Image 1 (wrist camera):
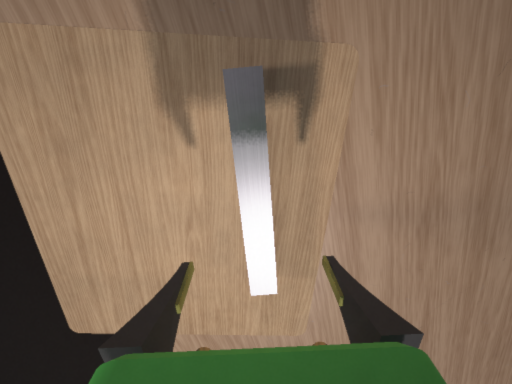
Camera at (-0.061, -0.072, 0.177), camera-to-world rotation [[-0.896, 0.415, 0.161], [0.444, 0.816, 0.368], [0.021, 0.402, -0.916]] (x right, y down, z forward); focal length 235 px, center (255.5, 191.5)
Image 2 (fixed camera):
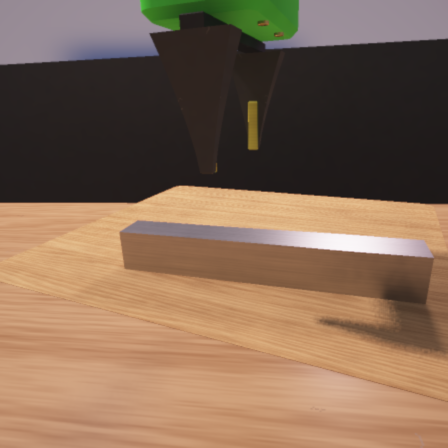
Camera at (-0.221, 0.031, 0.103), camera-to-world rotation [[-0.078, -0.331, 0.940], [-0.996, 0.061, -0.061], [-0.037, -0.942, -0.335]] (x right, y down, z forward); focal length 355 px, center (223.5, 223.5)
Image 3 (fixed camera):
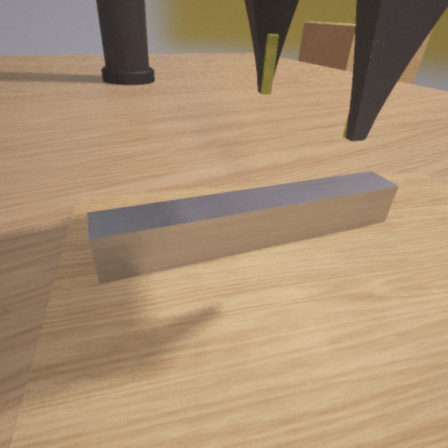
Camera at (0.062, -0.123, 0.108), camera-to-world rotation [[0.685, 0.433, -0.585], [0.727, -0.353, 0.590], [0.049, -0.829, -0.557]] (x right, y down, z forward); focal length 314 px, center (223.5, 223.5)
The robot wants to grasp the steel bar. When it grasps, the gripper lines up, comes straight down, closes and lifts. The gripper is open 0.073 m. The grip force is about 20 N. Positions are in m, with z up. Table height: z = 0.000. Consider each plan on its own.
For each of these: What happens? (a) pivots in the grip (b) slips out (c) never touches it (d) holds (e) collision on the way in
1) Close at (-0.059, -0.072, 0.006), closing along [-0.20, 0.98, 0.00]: b
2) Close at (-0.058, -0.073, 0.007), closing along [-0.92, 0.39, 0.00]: a
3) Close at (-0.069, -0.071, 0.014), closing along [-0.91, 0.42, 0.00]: a
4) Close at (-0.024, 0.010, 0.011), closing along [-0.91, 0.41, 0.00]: d
